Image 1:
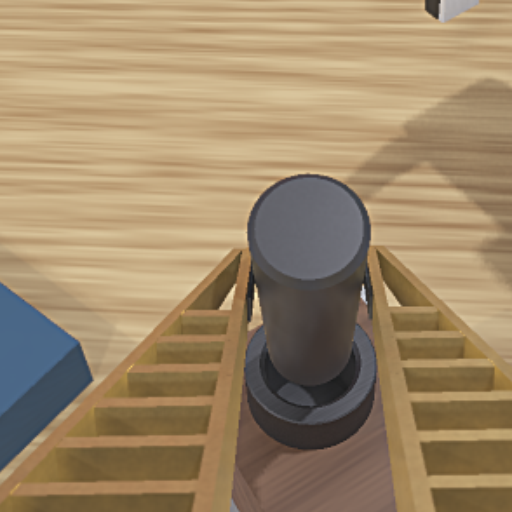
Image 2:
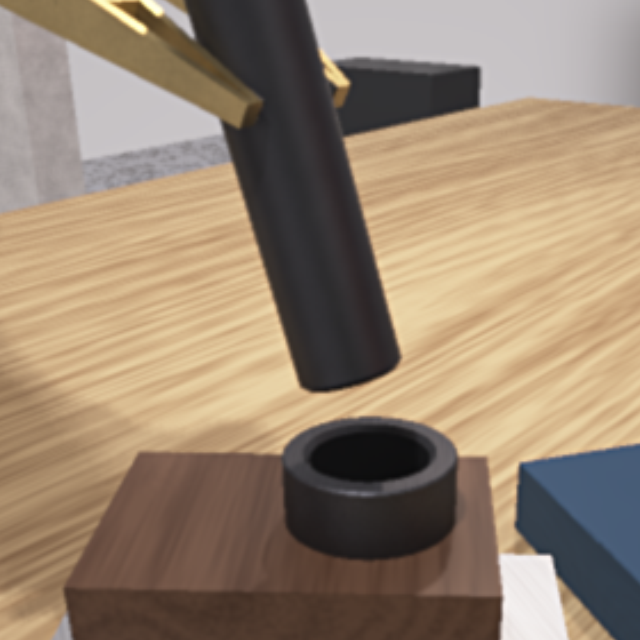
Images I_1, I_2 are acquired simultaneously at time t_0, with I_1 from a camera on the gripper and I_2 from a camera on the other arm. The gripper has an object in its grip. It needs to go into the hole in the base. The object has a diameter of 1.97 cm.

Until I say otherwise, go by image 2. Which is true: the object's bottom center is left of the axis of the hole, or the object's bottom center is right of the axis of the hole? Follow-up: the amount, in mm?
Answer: left, 3.0 mm
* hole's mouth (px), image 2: [369, 451]
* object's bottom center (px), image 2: [352, 377]
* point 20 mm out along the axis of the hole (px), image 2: [368, 351]
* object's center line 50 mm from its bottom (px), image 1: [309, 278]
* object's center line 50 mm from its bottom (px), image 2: [273, 100]
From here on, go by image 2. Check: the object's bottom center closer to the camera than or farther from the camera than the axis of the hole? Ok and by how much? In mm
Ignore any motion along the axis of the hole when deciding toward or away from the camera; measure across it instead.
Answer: farther, 2.2 mm
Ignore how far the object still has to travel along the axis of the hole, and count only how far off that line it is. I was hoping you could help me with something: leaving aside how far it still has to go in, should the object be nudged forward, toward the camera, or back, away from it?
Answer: forward
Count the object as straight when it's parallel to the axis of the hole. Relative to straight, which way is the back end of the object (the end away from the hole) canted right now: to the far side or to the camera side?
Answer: Far side
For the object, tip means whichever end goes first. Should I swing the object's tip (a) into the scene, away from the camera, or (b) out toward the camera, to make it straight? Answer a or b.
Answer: a
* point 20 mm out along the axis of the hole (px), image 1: [309, 316]
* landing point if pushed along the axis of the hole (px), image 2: [353, 446]
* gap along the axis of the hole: 14.0 mm
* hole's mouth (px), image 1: [310, 361]
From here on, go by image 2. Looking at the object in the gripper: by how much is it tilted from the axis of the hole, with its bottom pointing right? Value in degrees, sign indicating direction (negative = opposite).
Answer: 15
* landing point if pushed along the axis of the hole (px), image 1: [310, 374]
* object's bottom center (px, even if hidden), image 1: [309, 344]
